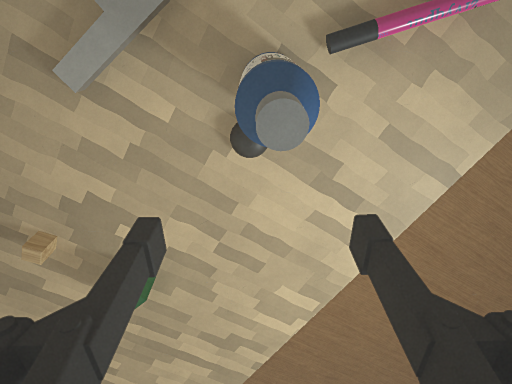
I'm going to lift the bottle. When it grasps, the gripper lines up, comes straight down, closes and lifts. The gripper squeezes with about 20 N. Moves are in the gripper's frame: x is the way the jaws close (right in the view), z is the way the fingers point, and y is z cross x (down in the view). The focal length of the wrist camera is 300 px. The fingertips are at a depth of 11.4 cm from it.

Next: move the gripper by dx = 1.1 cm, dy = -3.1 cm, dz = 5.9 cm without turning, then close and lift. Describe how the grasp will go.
The fingers miss it, and close on air.
